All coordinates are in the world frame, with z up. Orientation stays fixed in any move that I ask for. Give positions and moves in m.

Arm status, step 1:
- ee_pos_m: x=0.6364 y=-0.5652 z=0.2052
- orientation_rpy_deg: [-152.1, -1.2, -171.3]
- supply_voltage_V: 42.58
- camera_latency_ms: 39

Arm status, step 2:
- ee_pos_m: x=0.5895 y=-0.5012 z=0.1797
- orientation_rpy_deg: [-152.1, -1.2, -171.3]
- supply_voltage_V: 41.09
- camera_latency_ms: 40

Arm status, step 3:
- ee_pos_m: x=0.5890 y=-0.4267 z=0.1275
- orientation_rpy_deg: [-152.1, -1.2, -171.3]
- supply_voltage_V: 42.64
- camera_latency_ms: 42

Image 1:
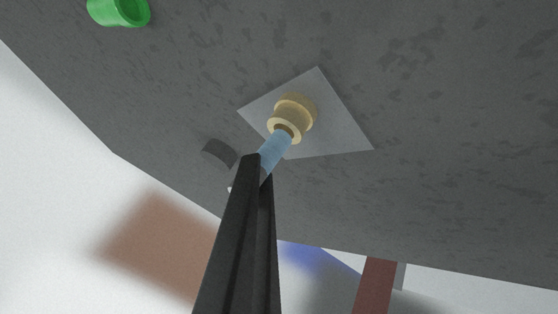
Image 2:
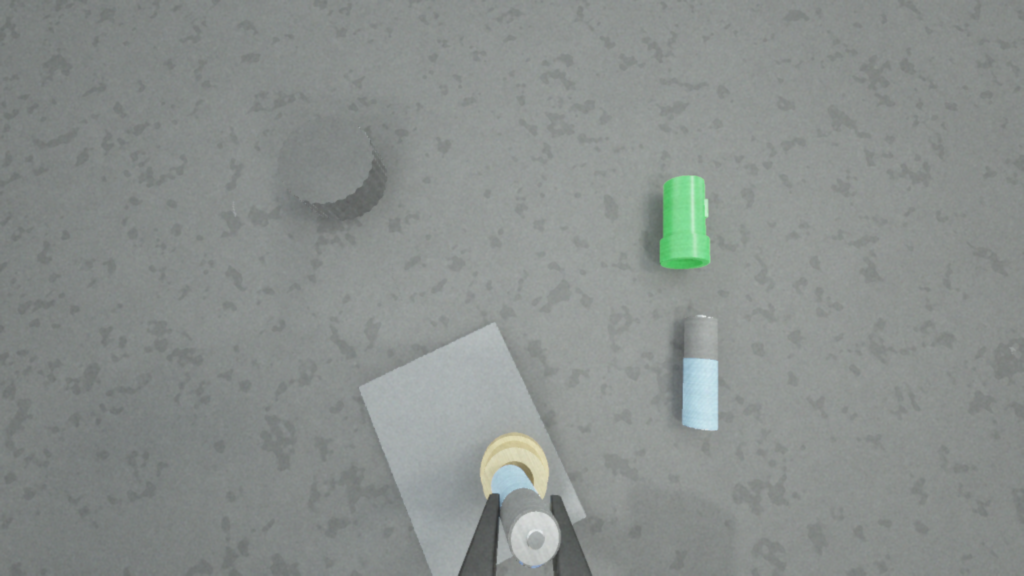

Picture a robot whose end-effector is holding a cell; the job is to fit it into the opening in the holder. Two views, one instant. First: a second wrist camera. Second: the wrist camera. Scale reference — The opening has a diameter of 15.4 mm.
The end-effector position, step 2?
x=0.5895 y=-0.5012 z=0.1797
